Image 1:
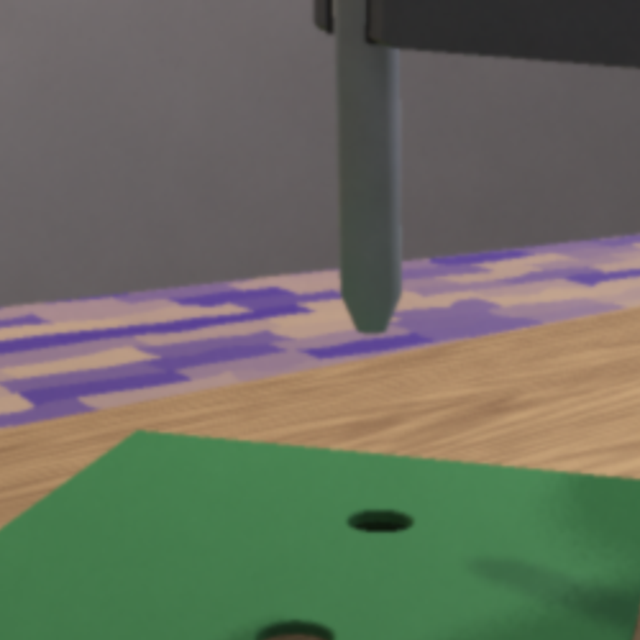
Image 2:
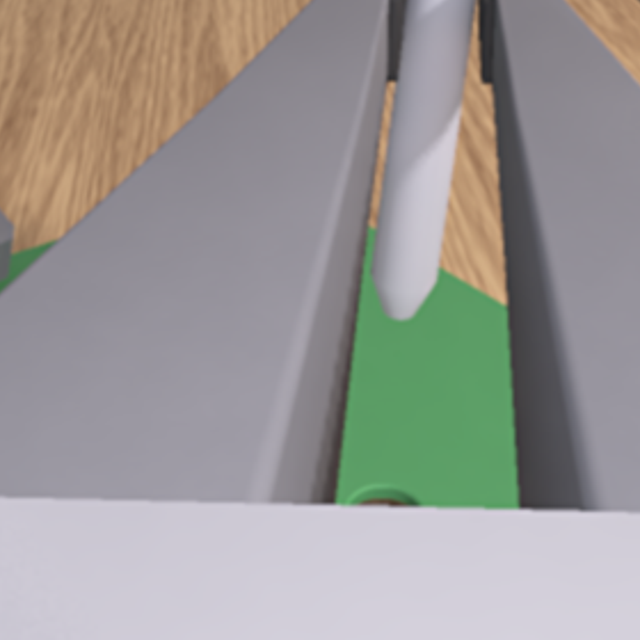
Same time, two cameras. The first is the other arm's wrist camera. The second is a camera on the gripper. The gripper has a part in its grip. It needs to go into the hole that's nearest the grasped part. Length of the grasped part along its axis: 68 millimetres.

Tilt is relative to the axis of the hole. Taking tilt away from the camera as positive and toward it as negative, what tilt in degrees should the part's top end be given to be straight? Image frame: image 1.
-3°

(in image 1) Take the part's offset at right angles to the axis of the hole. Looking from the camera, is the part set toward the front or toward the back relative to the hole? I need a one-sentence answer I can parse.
It is set toward the front.

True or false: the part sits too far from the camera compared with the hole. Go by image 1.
False

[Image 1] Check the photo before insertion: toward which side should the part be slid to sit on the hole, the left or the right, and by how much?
The right, 1.5 mm

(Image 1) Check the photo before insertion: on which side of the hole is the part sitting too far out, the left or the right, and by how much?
The left, 1.5 mm

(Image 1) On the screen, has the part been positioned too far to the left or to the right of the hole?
It has been positioned too far to the left.

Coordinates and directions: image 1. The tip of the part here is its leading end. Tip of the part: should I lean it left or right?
Left.
